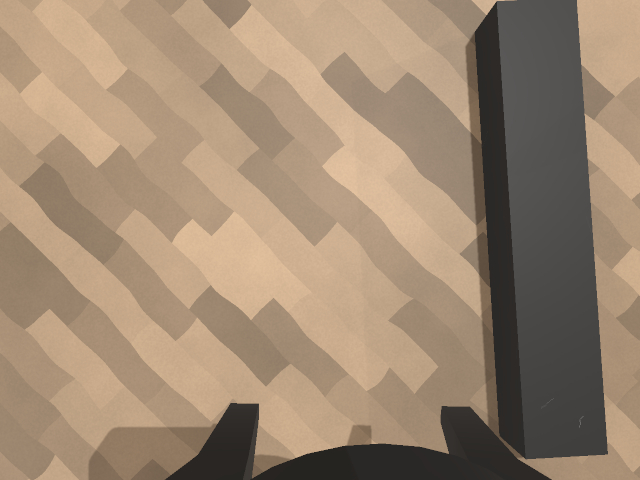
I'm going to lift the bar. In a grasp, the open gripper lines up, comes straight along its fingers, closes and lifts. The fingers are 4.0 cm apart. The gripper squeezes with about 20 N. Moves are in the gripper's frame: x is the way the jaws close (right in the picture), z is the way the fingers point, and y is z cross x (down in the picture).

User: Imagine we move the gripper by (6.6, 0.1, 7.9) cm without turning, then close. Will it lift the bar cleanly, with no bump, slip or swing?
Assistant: Yes.

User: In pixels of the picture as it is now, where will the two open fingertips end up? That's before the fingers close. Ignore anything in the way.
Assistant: (468, 285) and (582, 287)

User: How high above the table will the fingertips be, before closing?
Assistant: 0.5 cm

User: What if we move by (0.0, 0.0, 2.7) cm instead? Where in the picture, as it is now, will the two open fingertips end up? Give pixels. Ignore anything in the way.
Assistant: (266, 350) and (418, 353)

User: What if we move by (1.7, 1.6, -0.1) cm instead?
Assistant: (334, 476) and (510, 478)
